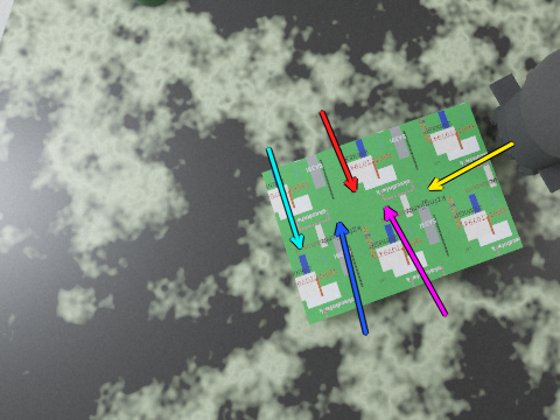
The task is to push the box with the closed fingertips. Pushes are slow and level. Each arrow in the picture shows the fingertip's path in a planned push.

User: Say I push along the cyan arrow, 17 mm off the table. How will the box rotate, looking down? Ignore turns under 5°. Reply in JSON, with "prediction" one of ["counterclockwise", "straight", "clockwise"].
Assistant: {"prediction": "counterclockwise"}
